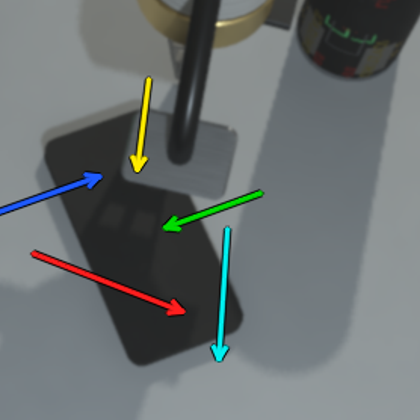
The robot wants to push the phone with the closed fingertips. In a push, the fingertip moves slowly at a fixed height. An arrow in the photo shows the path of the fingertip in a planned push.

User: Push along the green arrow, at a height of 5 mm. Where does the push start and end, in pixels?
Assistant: From [260, 193] to [165, 227]

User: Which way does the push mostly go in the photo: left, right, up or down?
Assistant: left

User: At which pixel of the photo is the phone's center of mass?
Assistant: [141, 234]

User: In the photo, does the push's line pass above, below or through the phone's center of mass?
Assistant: Through it

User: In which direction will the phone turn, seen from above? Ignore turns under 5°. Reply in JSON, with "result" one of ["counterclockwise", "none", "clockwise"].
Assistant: {"result": "none"}
